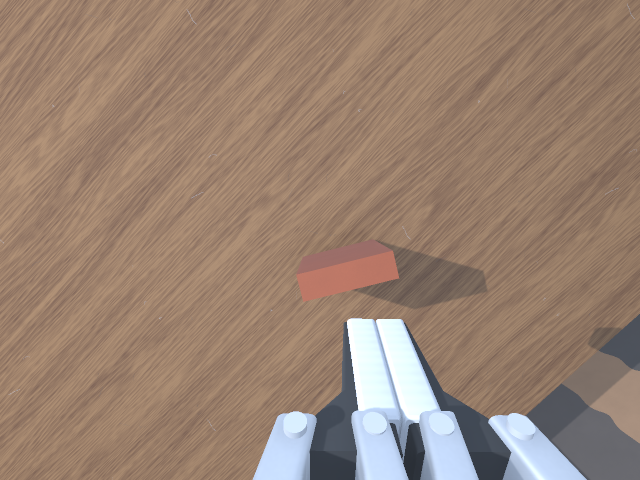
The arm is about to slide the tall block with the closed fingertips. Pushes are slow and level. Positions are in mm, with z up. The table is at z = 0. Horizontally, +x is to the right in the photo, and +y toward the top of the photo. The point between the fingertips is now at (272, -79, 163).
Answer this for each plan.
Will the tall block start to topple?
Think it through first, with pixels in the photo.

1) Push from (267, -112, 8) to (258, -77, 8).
Center of mass: (343, 265)
Path: (334, 299) to (323, 257)
The push is 8 mm up, and the edge of the base is 10 mm past the center of mass.
Tipping takes table friction over about 1.2, and most tables have less.
Answer: No.
